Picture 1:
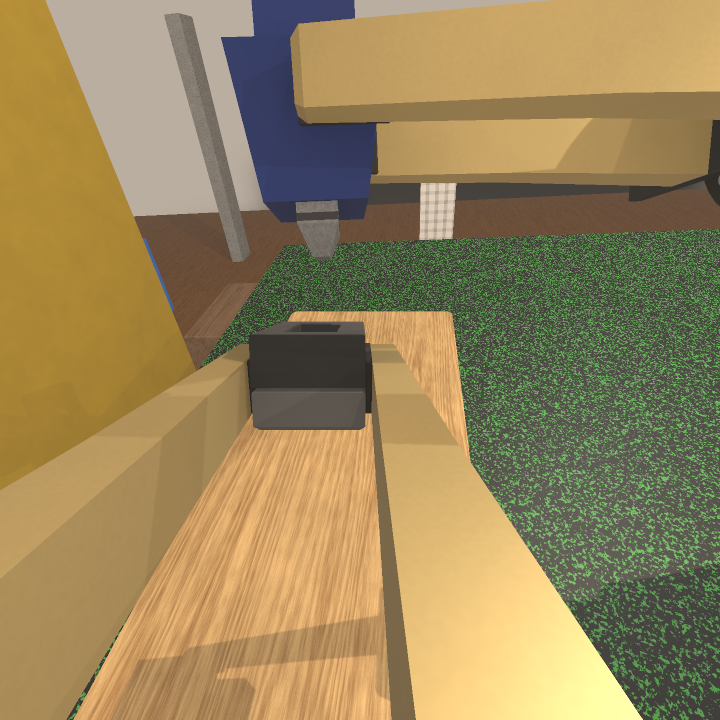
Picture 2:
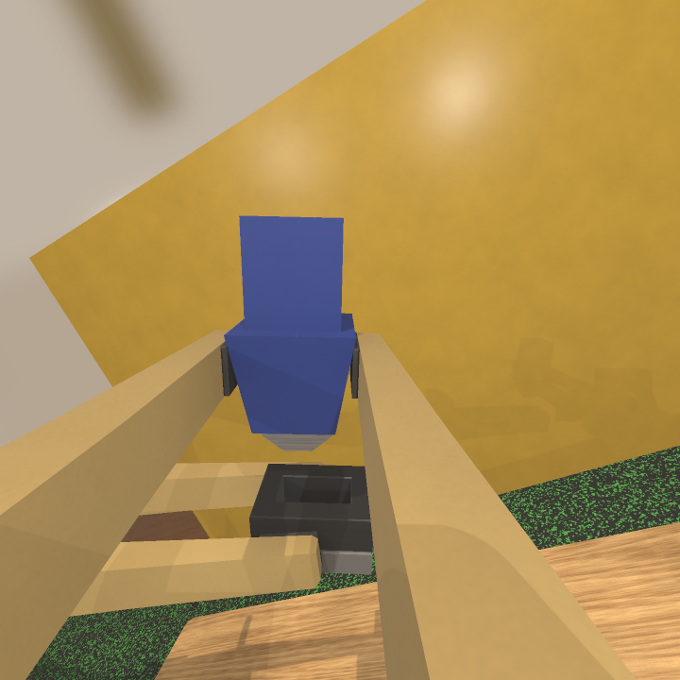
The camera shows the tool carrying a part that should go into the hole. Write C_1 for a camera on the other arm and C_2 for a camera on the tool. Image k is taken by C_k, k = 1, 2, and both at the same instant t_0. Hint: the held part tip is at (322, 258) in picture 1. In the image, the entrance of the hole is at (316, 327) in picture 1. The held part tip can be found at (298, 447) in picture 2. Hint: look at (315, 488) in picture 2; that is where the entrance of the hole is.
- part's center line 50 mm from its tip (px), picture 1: (309, 47)
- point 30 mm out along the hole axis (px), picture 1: (314, 217)
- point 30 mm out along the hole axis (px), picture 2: (314, 413)
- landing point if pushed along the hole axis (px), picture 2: (299, 493)
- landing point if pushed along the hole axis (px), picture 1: (323, 328)
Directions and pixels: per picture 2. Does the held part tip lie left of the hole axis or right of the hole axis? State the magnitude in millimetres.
left, 5.4 mm
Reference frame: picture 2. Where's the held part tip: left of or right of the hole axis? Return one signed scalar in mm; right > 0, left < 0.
-5.4
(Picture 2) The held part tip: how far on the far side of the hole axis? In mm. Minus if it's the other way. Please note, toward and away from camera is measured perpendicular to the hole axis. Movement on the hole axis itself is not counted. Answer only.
-1.9
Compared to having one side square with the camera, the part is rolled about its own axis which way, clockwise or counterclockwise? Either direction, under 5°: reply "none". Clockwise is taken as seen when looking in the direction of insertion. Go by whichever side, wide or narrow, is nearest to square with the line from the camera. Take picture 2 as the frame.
clockwise
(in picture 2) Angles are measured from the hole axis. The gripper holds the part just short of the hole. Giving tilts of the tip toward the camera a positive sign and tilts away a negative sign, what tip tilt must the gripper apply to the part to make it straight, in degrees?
-2.7°
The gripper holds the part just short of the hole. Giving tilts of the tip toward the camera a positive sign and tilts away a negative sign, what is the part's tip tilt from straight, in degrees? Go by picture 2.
+2.7°
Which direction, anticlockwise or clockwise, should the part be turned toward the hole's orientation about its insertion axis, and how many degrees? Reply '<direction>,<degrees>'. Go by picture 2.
clockwise,2.0
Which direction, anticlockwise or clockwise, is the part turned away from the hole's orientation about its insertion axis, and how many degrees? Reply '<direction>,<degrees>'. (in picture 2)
anticlockwise,2.0
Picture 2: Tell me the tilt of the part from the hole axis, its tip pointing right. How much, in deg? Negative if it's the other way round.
-1.1
